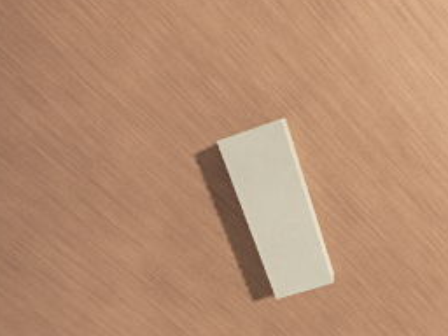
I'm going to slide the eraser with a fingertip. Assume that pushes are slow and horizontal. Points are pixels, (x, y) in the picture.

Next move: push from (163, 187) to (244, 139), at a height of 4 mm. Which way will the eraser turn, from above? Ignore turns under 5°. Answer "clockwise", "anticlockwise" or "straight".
clockwise
